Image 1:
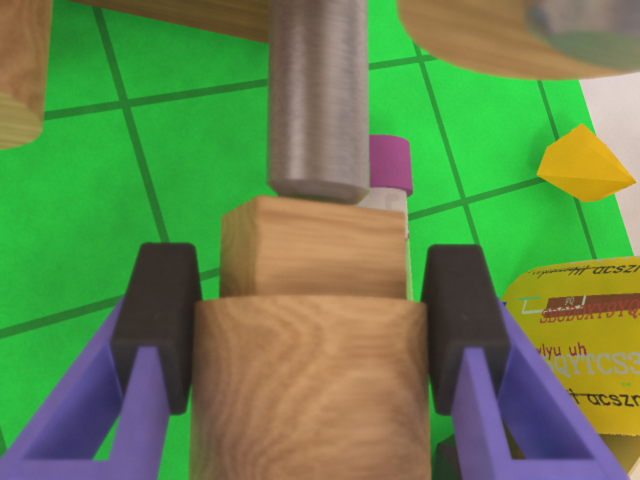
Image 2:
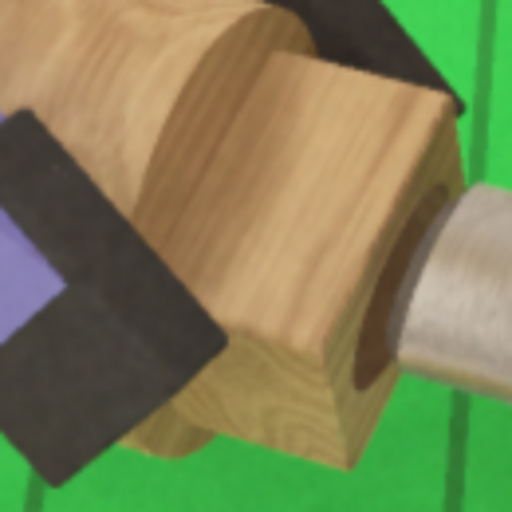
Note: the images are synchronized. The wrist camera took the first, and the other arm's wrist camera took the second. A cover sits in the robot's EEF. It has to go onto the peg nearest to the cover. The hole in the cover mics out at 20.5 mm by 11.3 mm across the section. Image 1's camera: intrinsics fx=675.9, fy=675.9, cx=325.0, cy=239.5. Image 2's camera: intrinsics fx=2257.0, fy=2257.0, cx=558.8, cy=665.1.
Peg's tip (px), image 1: [318, 199]
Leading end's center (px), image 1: [312, 214]
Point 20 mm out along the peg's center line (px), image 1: [318, 317]
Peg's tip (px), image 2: [421, 270]
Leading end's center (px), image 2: [402, 286]
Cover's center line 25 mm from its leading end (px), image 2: [131, 210]
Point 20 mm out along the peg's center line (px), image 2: [200, 209]
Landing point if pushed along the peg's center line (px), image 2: [424, 292]
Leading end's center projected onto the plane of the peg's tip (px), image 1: [312, 203]
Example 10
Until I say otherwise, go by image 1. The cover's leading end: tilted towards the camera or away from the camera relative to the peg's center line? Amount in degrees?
0 degrees
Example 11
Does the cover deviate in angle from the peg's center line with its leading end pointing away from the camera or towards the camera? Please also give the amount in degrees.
0 degrees
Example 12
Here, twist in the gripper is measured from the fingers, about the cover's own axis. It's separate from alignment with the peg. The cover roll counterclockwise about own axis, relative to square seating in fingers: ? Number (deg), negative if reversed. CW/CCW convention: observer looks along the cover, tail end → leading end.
-26
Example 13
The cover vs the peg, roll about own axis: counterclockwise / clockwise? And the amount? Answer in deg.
Clockwise, 2 degrees
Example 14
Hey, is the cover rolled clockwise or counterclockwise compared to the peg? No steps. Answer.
Clockwise
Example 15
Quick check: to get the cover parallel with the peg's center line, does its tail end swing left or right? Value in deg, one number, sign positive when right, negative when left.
0
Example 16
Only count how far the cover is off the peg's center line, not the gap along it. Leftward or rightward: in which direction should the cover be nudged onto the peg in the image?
Rightward
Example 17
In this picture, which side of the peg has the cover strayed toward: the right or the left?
It has strayed toward the left.
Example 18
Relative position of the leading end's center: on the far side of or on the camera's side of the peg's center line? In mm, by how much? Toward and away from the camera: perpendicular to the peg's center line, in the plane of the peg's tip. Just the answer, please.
Far side, 2.5 mm
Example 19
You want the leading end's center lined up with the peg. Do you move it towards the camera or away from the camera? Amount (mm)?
Towards, 2.5 mm
